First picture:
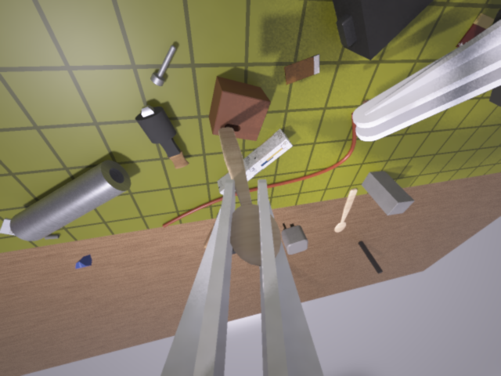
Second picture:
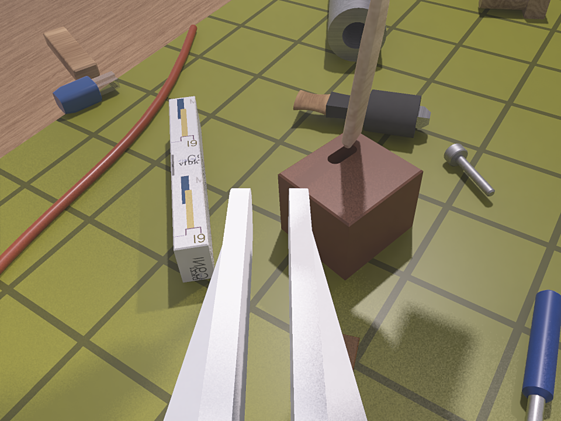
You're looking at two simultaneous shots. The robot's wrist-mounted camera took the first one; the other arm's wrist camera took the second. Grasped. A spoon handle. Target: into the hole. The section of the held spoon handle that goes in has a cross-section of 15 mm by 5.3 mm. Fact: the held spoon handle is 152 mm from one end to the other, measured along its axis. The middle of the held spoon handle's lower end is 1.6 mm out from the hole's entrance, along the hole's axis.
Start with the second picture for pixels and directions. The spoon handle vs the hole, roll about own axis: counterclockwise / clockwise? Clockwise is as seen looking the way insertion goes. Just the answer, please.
counterclockwise

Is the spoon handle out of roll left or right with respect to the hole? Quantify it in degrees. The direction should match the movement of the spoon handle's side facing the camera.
right, 18°

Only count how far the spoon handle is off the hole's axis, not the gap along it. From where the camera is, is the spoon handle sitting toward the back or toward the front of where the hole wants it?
back

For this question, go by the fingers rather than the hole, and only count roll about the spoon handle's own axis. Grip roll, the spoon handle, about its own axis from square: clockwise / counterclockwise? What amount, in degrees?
counterclockwise, 1°

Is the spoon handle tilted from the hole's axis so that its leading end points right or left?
left

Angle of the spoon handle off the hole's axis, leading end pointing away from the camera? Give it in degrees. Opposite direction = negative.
1

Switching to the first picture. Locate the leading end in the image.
[225, 129]

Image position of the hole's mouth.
[232, 127]

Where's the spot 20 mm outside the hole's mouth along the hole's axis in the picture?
[236, 138]

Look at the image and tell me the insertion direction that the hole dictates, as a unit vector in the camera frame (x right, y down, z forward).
[-0.24, -0.70, 0.68]

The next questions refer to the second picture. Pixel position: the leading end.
[350, 142]

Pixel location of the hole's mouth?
[342, 154]

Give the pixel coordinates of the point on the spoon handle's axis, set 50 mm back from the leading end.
[369, 49]

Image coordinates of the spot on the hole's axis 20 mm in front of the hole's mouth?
[344, 119]

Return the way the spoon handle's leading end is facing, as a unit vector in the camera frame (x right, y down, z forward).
[-0.06, 0.67, 0.74]

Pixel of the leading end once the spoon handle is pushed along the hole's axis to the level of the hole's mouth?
[350, 145]

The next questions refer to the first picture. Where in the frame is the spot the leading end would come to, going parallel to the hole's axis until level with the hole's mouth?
[225, 128]
